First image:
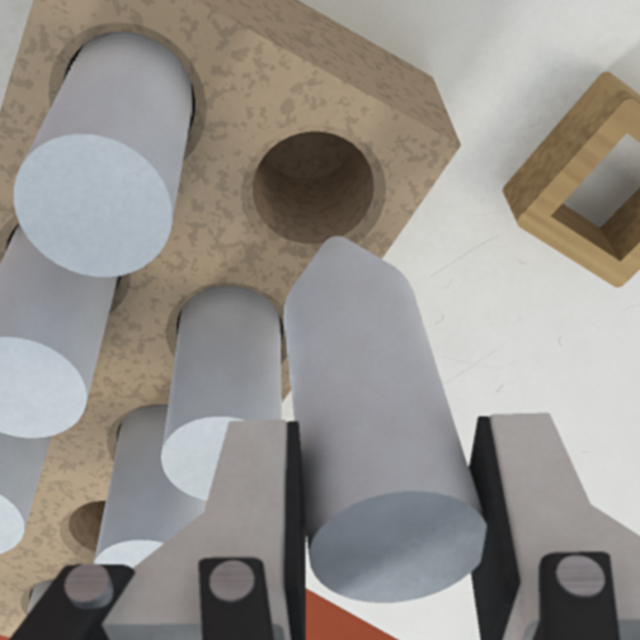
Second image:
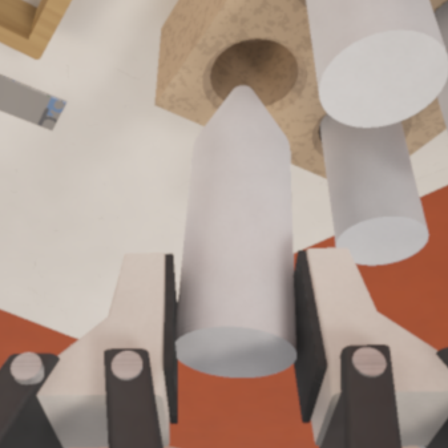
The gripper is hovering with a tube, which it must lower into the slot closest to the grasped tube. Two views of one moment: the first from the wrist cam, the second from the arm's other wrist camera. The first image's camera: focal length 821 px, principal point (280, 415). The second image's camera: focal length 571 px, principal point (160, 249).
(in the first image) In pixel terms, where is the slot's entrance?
(313, 195)
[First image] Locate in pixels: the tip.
(336, 249)
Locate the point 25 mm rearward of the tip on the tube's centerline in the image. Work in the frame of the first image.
(353, 333)
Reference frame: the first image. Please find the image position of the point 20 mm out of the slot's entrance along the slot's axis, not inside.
(318, 251)
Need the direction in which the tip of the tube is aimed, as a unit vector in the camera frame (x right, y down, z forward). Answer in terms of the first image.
[-0.06, -0.68, 0.73]
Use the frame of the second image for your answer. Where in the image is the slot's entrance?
(254, 81)
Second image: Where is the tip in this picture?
(242, 94)
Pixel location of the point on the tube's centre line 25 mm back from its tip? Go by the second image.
(240, 171)
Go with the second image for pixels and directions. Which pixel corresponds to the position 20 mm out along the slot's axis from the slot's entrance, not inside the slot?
(256, 137)
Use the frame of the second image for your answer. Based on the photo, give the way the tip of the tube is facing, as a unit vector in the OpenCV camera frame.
[0.10, -0.83, 0.56]
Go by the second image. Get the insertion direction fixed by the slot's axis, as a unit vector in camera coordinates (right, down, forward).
[0.05, -0.84, 0.54]
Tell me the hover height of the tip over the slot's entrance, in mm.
10.8
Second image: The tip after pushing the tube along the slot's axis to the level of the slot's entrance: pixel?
(241, 64)
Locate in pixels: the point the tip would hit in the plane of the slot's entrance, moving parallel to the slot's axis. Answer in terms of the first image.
(332, 219)
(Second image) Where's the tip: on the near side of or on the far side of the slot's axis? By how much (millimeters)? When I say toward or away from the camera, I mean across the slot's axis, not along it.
5.6 mm to the near side
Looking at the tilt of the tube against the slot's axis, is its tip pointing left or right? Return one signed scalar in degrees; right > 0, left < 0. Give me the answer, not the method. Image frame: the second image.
2.5
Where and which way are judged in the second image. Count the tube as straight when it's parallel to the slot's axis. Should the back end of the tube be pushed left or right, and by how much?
Right, 2.5°
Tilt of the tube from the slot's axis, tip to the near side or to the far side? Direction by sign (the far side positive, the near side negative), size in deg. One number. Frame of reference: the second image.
1.4
